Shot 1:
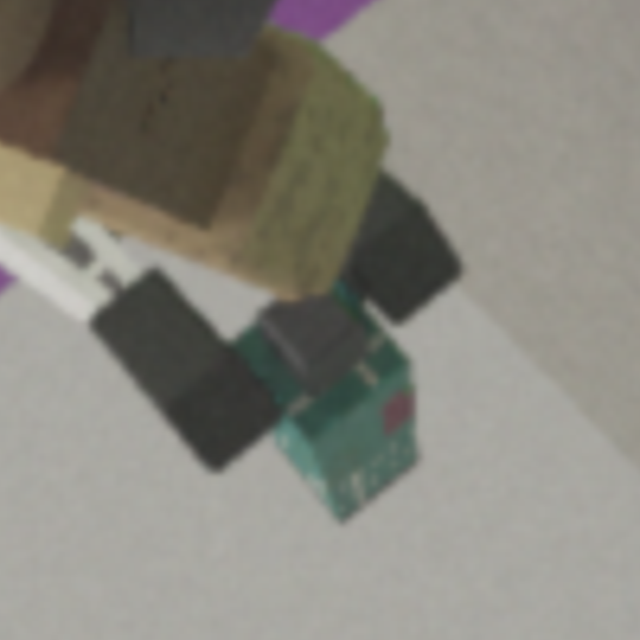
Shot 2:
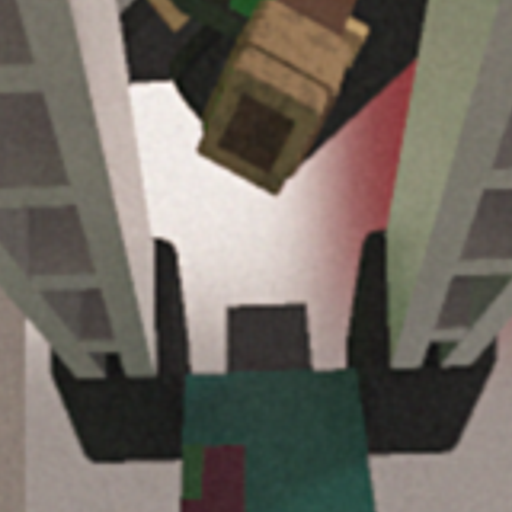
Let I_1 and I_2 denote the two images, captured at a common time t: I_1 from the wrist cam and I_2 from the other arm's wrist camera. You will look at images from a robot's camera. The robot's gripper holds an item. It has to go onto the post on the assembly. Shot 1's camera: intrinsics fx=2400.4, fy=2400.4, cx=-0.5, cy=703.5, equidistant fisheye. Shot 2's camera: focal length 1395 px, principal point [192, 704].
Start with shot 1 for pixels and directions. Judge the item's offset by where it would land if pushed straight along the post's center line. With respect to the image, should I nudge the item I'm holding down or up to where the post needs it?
up

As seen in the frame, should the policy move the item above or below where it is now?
Above

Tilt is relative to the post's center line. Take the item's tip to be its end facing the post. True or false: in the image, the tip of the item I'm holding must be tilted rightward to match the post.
False

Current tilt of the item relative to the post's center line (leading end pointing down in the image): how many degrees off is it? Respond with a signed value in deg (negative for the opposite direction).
-6

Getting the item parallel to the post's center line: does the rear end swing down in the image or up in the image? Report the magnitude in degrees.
up, 6 deg

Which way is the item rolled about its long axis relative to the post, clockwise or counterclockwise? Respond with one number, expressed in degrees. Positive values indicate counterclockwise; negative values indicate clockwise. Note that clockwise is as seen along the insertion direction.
27

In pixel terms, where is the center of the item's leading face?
[279, 182]

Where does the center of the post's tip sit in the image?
[308, 318]

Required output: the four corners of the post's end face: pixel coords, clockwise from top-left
[262, 313], [313, 273], [354, 322], [304, 363]

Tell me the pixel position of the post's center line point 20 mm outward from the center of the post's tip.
[297, 280]

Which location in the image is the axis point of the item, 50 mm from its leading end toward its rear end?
[99, 71]

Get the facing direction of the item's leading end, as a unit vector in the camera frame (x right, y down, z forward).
[0.31, -0.08, 0.95]

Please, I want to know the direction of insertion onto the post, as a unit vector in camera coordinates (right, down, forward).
[0.18, 0.02, 0.98]

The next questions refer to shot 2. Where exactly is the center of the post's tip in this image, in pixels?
[266, 338]

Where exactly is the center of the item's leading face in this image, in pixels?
[256, 134]

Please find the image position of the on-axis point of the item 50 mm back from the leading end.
[303, 27]

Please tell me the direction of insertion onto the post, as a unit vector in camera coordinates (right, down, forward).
[-0.02, 0.66, -0.75]

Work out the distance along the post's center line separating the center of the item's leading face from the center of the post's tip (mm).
68 mm

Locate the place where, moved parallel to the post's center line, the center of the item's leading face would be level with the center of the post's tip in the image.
[266, 357]

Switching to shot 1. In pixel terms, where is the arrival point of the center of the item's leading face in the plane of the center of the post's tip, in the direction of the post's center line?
[322, 334]
